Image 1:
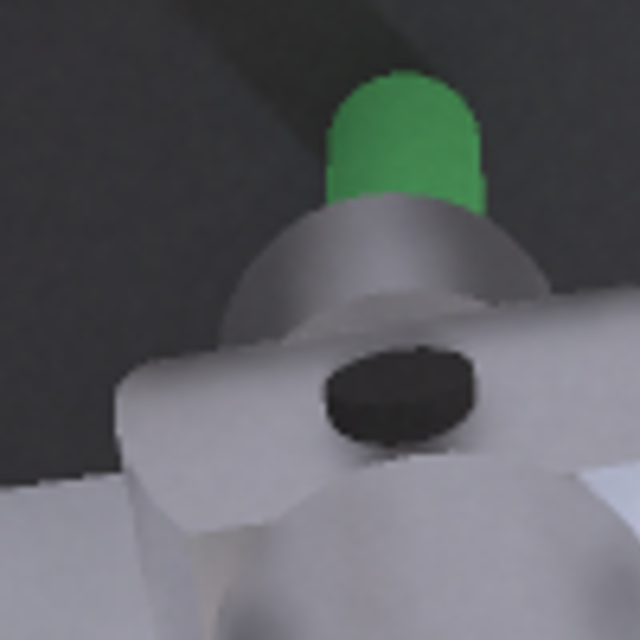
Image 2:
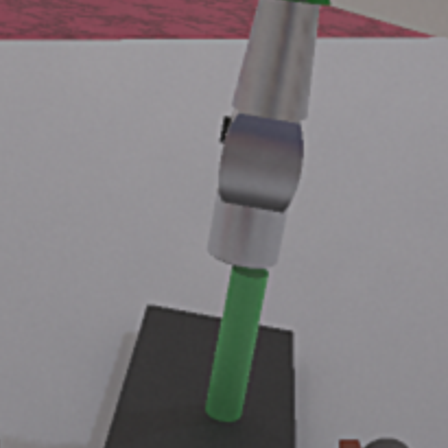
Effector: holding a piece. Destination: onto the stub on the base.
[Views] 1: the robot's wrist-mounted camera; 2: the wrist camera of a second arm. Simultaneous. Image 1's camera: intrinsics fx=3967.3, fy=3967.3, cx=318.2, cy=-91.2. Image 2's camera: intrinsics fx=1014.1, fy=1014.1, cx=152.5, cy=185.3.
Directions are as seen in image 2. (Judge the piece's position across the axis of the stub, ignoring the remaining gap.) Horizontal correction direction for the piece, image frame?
right
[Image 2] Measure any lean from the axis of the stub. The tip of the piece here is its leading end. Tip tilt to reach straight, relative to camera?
3° away from the camera.
